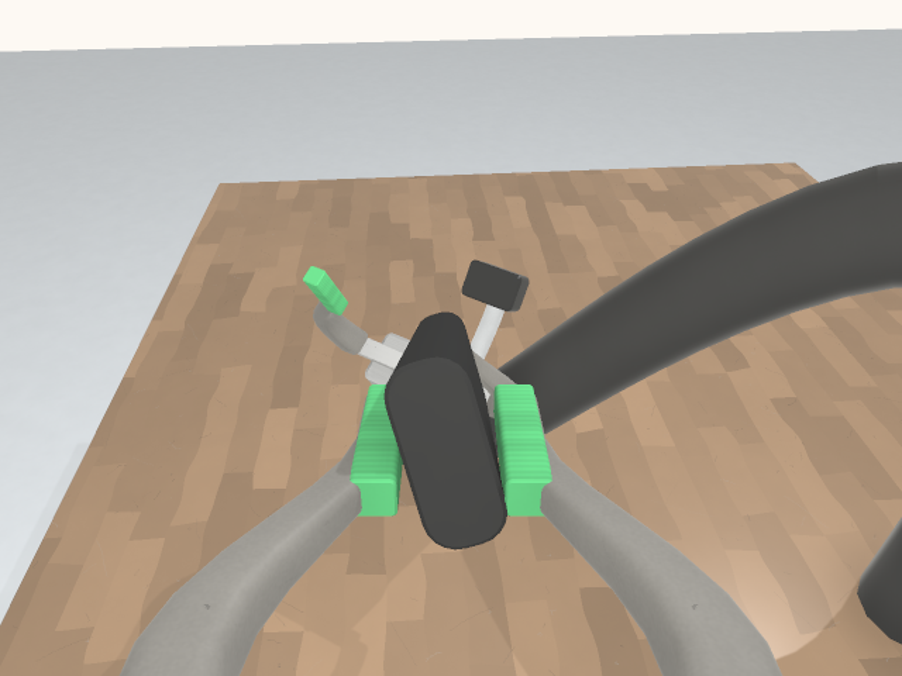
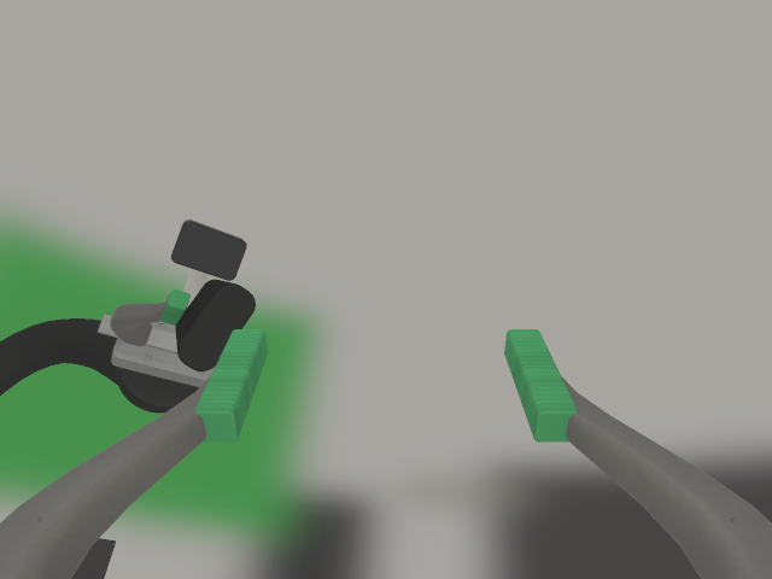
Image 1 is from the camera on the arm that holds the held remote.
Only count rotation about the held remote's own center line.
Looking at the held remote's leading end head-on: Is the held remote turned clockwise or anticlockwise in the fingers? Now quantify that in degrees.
Clockwise, 16°
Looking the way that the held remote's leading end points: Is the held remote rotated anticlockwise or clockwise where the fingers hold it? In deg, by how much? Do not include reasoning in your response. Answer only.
Anticlockwise, 16°
